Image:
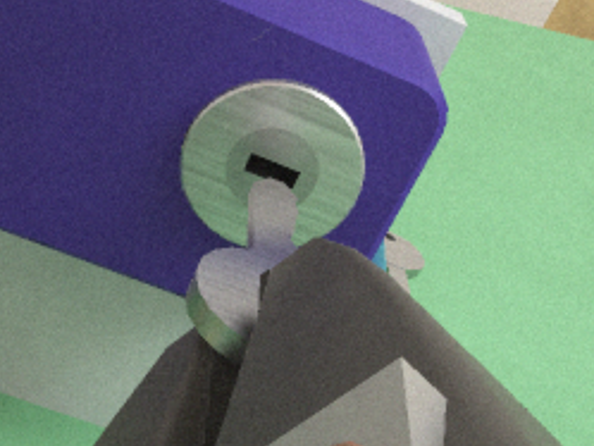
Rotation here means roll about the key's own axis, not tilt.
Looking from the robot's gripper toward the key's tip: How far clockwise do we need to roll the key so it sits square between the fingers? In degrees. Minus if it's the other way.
24
